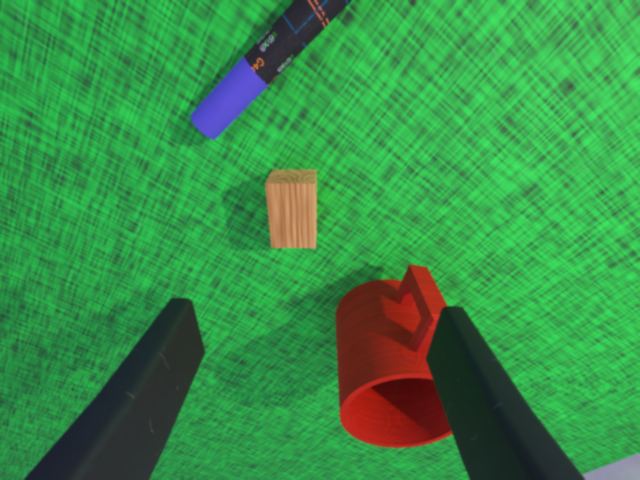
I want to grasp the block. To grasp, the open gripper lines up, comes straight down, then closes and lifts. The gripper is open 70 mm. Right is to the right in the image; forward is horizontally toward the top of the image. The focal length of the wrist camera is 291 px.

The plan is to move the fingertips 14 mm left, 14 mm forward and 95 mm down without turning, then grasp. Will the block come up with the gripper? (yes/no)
yes

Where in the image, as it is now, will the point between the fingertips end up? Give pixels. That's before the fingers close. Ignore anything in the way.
(295, 182)

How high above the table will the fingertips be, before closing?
14 mm

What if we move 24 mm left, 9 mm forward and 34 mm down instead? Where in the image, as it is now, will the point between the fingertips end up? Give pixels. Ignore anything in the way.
(255, 247)

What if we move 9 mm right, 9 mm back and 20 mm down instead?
(340, 306)

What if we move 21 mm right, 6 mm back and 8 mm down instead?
(379, 326)

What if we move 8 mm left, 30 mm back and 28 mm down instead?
(299, 330)

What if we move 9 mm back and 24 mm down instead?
(317, 300)

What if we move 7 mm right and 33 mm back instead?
(336, 397)

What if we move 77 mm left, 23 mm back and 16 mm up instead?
(54, 425)

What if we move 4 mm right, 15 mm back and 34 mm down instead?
(327, 295)
